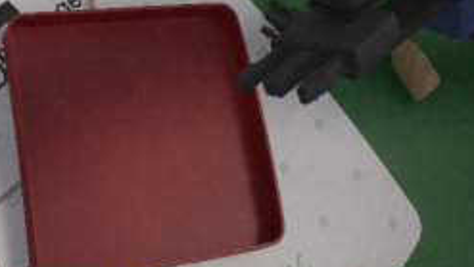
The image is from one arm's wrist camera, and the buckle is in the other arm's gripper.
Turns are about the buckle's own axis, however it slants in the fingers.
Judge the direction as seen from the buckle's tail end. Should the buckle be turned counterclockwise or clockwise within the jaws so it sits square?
counterclockwise
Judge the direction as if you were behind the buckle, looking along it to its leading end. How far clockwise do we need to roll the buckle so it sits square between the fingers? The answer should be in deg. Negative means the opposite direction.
-14
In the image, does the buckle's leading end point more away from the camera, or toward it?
toward
